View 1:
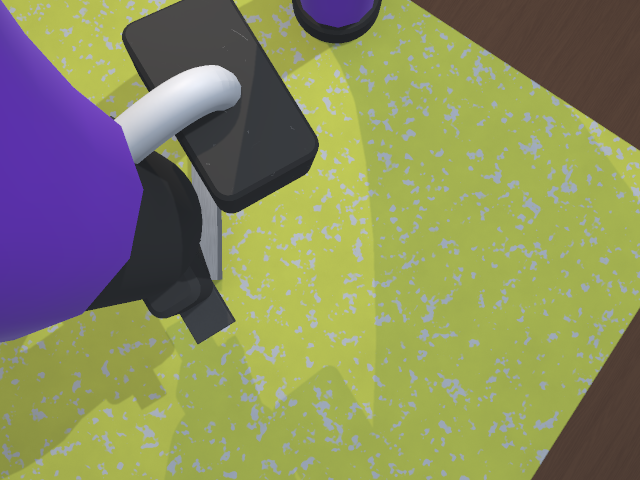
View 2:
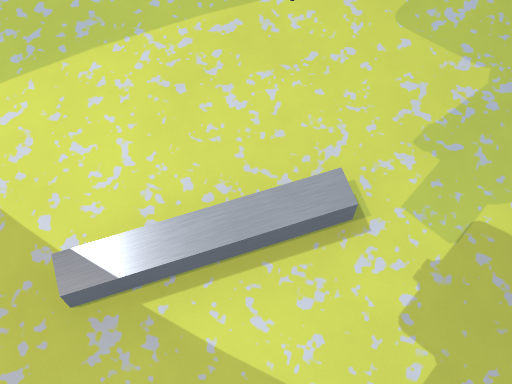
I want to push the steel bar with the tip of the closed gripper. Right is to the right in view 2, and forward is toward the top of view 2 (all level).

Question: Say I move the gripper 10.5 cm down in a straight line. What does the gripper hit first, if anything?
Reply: Nothing
